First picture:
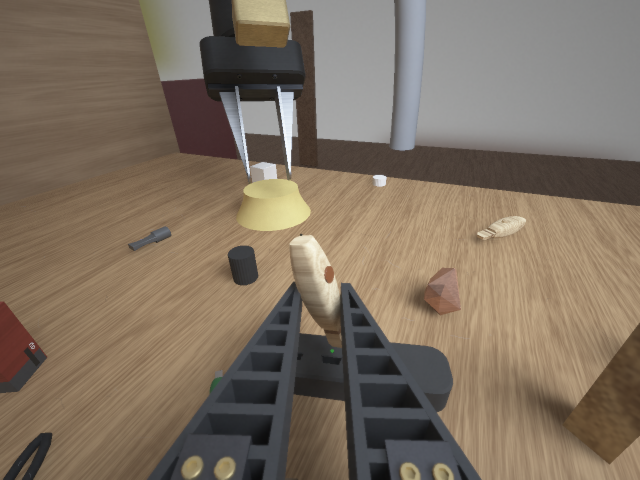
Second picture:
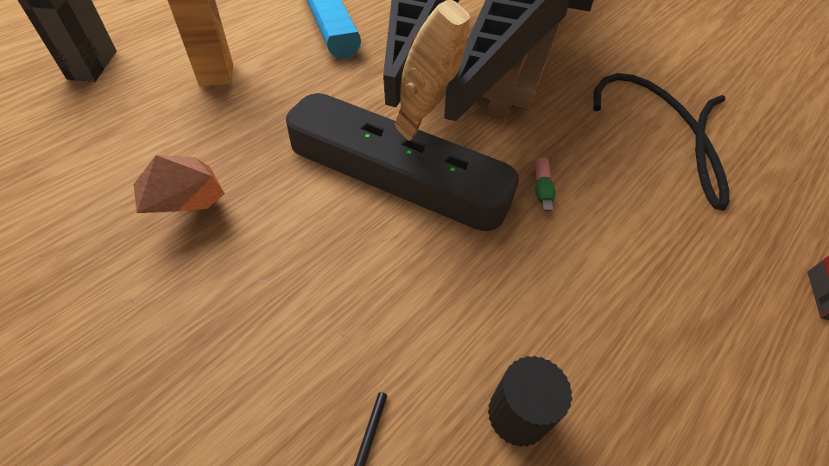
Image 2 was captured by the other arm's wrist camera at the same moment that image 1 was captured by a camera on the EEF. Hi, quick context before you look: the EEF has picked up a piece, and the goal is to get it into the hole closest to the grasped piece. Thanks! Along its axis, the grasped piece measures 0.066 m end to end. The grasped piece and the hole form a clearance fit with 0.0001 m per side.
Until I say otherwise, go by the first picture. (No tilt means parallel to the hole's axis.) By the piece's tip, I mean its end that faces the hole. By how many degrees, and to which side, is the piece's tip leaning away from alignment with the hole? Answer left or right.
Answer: 15 degrees, right
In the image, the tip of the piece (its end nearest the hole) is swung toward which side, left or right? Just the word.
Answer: right
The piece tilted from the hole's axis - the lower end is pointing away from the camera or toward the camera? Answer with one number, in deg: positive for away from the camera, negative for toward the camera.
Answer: -5
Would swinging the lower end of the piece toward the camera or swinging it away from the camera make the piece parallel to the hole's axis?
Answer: Away
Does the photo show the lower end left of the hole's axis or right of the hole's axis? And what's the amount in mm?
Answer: 4.0 mm right
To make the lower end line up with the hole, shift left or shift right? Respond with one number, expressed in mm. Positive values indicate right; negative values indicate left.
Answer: -4.0
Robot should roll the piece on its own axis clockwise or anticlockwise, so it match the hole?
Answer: anticlockwise
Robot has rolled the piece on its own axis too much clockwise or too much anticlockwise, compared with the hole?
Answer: clockwise
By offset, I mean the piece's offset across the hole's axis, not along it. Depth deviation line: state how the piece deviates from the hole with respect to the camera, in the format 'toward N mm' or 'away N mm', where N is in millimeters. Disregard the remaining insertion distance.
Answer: away 3.0 mm
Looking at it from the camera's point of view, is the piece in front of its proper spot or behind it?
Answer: behind
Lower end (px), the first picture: [338, 345]
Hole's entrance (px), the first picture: [331, 359]
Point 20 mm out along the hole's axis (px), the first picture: [330, 334]
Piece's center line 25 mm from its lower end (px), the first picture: [325, 309]
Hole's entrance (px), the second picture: [414, 145]
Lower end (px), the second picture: [404, 133]
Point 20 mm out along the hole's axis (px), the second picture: [416, 110]
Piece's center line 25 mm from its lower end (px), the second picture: [419, 95]
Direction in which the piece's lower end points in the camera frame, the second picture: [-0.26, 0.42, 0.87]
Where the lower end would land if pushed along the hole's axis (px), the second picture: [404, 147]
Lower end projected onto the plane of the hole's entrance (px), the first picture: [338, 355]
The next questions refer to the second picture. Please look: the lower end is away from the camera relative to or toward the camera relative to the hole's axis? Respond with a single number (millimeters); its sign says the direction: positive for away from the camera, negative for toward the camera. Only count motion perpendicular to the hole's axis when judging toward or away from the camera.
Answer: -1.6
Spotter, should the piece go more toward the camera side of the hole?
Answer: No
